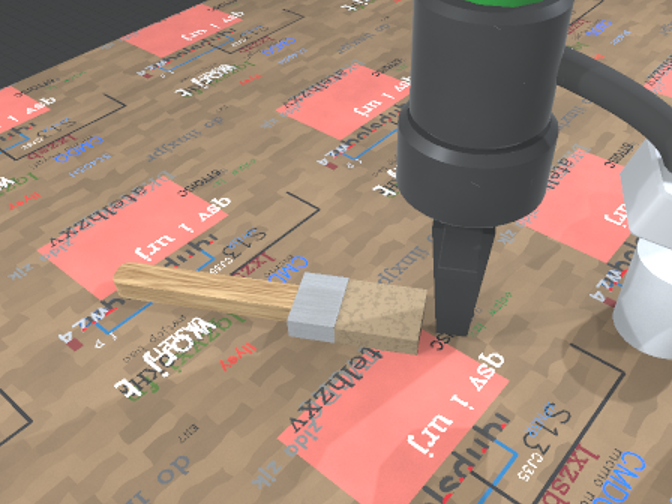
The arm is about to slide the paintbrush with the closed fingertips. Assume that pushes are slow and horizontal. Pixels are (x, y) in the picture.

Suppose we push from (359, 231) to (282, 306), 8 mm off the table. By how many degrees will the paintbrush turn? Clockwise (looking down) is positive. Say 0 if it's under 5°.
0
